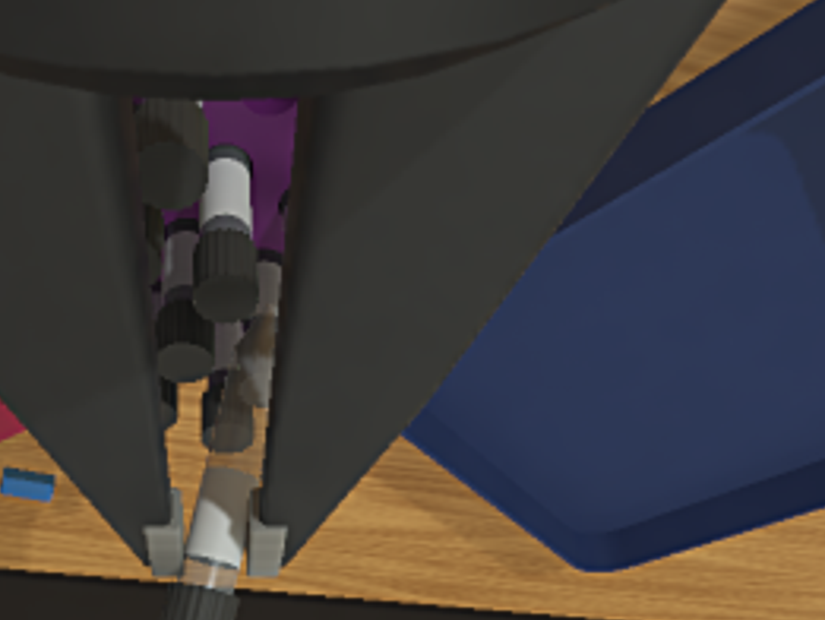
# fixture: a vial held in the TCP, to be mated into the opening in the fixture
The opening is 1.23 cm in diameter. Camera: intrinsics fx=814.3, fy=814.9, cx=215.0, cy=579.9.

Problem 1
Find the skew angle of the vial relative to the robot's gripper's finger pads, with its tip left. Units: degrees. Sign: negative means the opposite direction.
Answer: -13
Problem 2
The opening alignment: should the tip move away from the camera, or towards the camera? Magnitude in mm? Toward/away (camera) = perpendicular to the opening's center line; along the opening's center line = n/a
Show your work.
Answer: Tip at [272, 308], opening at [270, 86]
Gap along the axis ≈ 42.7 mm
Pushed straight in, it lands at [266, 156]
Its miss has a component of 69.9 px away from the camera
Scale that way ≈ 4.63 px/mm
Offset = 69.9 / 4.63 = 15.1 mm
=> 15.1 mm towards
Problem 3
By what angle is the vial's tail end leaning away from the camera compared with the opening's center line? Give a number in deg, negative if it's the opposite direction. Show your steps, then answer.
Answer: If it were straight, the vial would be seen about 46° from end-on
It's seen about 65° from end-on
Its tail end leans 65 - 46 = 19° away from the camera, so its tip points towards the camera
=> +19
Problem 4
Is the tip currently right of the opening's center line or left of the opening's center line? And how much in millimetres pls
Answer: 1.5 mm left
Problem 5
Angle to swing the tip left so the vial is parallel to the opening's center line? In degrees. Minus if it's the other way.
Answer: +15
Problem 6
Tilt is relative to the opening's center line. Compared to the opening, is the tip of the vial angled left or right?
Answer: Right.
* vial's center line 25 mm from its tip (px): [241, 434]
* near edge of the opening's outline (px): [269, 54]
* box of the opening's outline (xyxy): [239, 54, 301, 116]
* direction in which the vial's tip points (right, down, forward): [0.23, -0.97, 0.11]
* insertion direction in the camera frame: [0.00, -0.90, 0.44]
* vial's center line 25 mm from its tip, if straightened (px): [276, 415]
